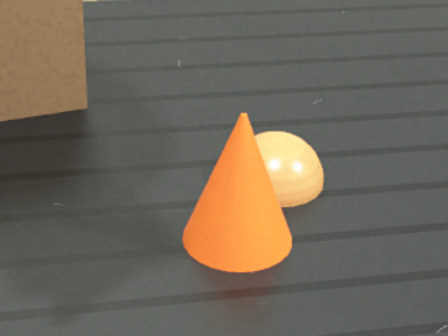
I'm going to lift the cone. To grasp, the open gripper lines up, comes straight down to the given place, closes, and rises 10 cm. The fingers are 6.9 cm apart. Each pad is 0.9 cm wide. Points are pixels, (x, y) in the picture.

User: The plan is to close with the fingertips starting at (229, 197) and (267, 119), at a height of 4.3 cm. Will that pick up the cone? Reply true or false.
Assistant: true
